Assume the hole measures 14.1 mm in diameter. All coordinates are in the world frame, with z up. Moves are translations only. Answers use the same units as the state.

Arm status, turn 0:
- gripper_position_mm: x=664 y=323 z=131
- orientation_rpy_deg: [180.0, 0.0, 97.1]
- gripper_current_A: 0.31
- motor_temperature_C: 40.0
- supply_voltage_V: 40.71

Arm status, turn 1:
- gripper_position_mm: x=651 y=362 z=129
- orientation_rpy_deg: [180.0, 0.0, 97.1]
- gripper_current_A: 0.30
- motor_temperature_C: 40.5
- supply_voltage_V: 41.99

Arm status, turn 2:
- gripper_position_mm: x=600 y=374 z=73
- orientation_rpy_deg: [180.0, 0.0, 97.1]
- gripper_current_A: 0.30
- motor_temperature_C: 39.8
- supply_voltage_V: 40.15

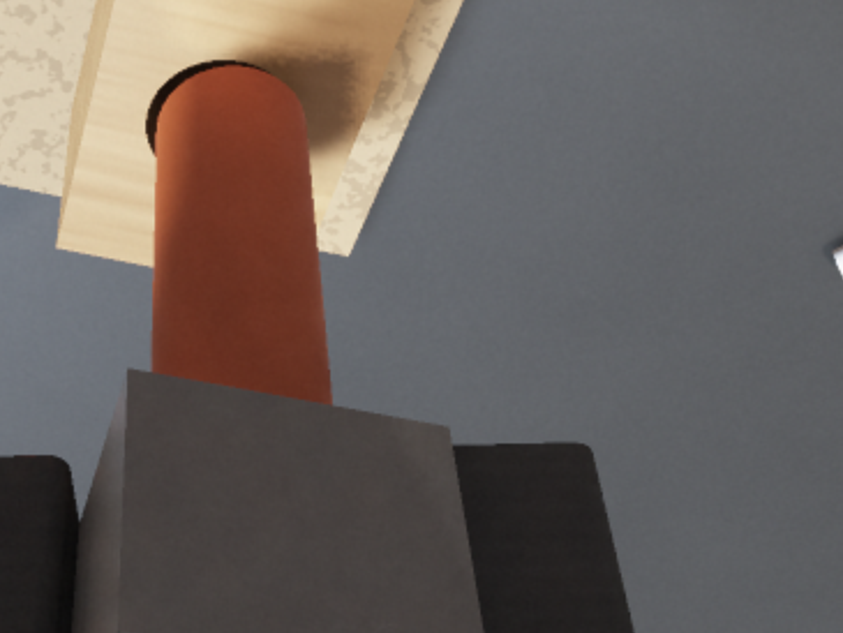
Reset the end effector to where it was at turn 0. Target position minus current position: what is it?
x=64 y=-51 z=58
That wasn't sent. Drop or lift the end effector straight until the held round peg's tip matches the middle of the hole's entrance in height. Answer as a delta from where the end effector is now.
x=0 y=0 z=-1
